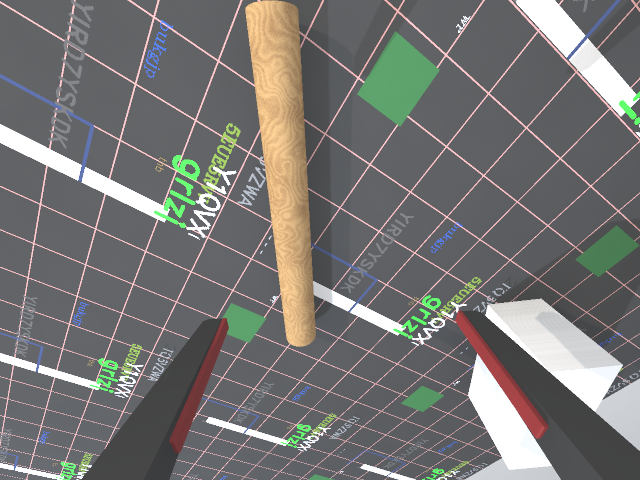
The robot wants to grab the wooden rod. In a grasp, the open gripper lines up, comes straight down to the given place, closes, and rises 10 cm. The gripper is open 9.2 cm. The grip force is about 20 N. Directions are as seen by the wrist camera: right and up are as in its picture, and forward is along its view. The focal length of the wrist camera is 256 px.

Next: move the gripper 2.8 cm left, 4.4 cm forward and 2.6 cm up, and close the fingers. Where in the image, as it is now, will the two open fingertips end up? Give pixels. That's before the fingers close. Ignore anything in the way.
(206, 251) and (366, 247)

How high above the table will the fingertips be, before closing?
2.2 cm

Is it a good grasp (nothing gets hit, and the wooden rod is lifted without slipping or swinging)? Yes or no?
No

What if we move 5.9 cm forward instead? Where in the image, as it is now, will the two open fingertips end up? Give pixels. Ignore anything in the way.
(261, 292) and (406, 288)

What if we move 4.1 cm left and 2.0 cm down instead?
(126, 372) and (355, 364)
